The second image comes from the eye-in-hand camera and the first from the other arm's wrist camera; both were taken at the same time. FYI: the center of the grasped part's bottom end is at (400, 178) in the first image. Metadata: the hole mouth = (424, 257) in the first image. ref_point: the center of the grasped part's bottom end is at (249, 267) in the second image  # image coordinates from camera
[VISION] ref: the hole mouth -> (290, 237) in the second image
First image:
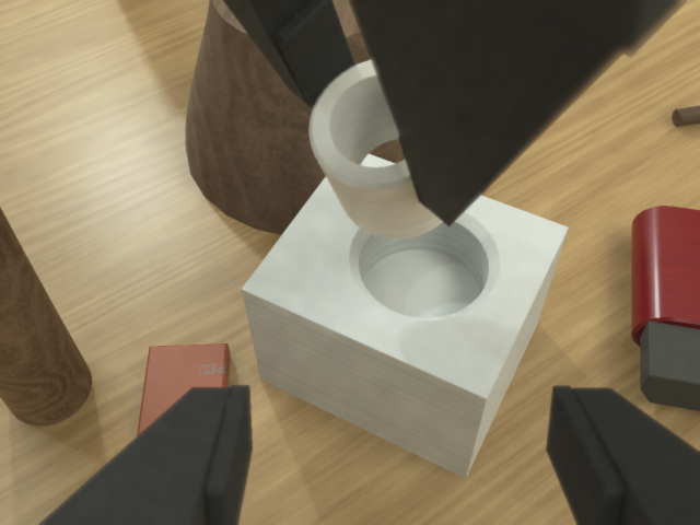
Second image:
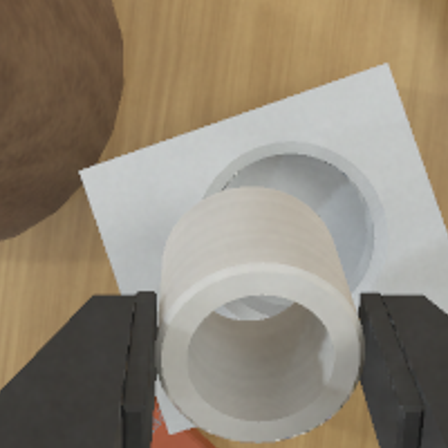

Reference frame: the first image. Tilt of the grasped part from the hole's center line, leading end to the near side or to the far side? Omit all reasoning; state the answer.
Far side
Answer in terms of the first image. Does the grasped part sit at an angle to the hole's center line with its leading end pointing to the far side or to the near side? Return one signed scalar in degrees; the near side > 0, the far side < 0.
-19
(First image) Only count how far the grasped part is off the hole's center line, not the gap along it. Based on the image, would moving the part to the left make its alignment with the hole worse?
Yes
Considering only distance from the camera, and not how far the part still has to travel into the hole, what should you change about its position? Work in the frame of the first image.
Move it closer to the camera
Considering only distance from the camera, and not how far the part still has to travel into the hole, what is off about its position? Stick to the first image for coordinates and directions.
It is too far from the camera
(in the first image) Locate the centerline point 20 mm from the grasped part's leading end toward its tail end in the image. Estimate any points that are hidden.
(383, 128)
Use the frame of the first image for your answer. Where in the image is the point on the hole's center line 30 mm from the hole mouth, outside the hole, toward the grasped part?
(434, 156)
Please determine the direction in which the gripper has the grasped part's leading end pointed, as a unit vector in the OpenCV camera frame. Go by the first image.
[0.20, 0.33, 0.92]
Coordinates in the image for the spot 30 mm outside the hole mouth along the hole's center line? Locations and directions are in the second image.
(293, 260)
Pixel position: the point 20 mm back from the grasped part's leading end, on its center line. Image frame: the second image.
(258, 345)
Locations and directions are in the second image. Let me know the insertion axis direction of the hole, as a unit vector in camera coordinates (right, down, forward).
[0.09, -0.01, 1.00]
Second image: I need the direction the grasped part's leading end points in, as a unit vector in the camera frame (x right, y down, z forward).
[-0.01, -0.35, 0.94]
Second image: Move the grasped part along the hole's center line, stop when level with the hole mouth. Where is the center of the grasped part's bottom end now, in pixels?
(253, 250)
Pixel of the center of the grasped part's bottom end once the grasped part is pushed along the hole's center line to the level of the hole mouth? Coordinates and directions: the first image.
(396, 246)
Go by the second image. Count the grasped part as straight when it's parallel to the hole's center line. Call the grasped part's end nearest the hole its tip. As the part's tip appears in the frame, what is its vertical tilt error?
Tip tilted up
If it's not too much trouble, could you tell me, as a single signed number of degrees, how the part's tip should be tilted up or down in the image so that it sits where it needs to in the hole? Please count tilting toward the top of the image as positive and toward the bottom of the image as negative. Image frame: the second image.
-20°
